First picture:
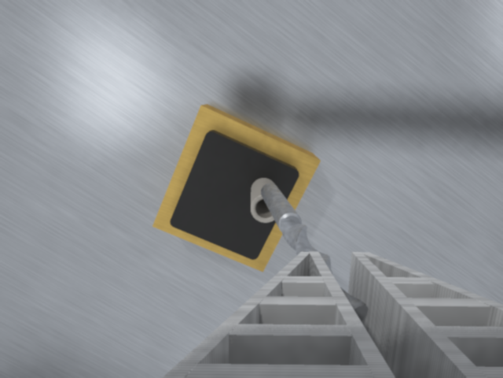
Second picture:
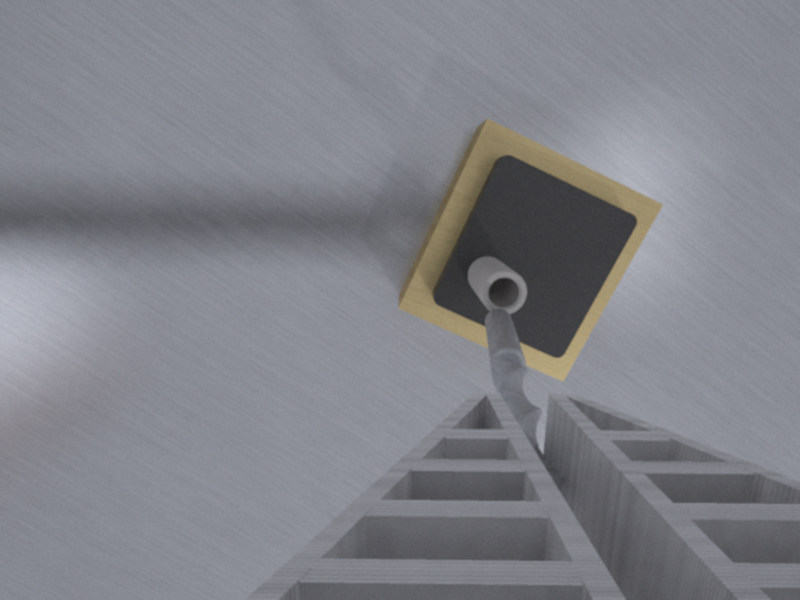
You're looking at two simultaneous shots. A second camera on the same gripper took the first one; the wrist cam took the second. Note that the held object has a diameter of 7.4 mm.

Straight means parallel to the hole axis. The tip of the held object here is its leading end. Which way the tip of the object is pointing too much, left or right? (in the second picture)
It points too much to the right.

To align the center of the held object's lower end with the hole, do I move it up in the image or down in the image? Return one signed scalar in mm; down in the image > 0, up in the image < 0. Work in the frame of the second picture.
-7.9

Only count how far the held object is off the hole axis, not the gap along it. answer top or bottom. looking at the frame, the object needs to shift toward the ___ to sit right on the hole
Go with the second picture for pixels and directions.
top

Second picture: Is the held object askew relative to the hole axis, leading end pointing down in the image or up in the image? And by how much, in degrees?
0 degrees
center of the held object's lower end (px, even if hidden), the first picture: [269, 191]
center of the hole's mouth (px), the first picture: [265, 209]
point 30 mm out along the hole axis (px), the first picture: [268, 238]
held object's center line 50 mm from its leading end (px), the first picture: [302, 243]
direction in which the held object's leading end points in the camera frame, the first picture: [-0.13, -0.27, 0.95]
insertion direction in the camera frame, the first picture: [0.00, -0.27, 0.96]
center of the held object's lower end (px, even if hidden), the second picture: [498, 320]
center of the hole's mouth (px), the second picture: [504, 293]
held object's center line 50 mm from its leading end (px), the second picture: [514, 391]
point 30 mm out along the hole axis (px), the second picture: [532, 321]
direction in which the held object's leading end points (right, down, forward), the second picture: [0.14, -0.22, 0.97]
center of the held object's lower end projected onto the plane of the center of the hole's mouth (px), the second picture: [497, 320]
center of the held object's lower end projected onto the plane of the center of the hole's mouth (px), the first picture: [269, 191]
